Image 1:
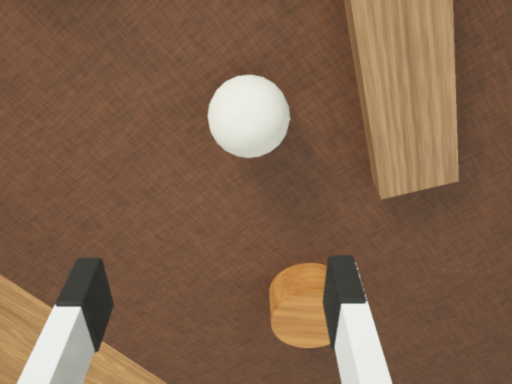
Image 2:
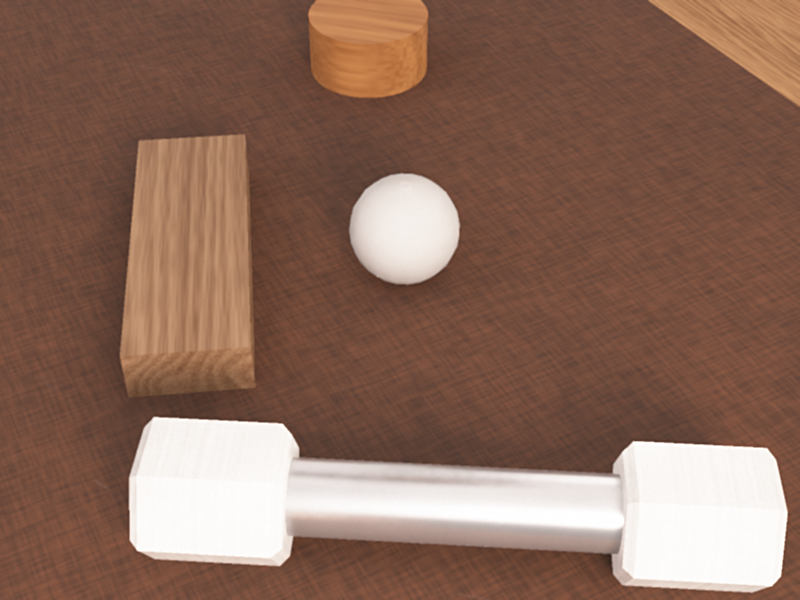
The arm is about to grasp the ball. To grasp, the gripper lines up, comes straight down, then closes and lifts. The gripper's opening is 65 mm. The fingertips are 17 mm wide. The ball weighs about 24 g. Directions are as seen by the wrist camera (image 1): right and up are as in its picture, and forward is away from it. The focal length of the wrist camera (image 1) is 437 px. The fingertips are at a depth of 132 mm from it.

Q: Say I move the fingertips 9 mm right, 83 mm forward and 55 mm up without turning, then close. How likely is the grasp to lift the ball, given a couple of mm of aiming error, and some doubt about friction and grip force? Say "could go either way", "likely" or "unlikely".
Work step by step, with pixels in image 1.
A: Open fingertips: (183, 135) and (316, 135)
Their height above the table: 39 mm
Way in: clear.
The fingers overlap it by 3 mm from their tips.
They meet a corner or a slope.
That's too steep for friction to hold.
Answer: unlikely

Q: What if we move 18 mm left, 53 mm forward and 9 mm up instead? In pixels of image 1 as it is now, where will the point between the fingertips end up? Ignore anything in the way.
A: (184, 233)

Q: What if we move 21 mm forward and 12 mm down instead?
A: (222, 303)

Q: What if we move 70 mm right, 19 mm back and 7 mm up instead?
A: (481, 268)

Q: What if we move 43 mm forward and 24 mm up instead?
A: (226, 199)

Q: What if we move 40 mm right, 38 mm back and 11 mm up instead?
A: (390, 267)

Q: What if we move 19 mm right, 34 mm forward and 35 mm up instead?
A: (275, 170)

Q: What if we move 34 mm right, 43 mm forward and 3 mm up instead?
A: (312, 251)

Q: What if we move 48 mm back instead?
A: (195, 331)
